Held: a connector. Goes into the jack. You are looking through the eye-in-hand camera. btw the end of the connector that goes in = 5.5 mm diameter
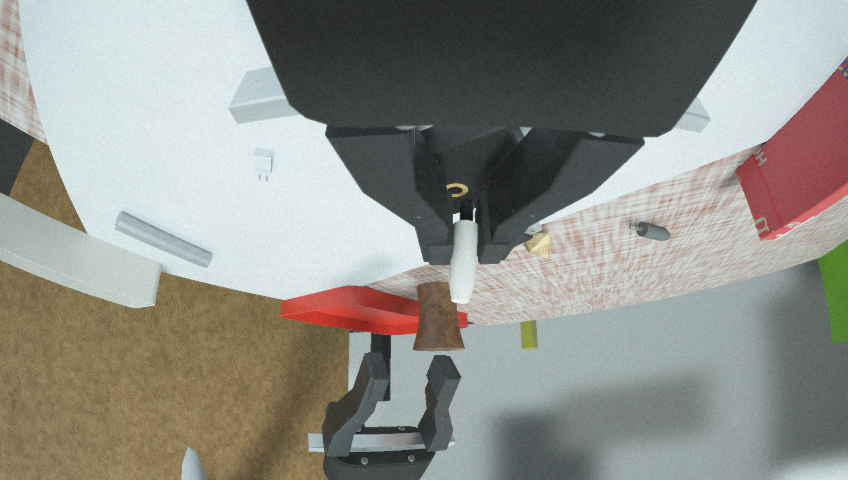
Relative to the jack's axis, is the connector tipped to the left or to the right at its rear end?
Left
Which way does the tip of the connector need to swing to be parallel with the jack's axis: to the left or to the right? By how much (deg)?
Left, 7 degrees
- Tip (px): (467,201)
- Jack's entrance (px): (455,190)
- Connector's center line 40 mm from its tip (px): (460,298)
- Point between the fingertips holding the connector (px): (463,237)
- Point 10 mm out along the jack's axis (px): (456,211)
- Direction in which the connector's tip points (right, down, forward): [0.11, -0.92, 0.38]
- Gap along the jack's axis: 5.3 mm
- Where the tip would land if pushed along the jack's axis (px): (466,190)
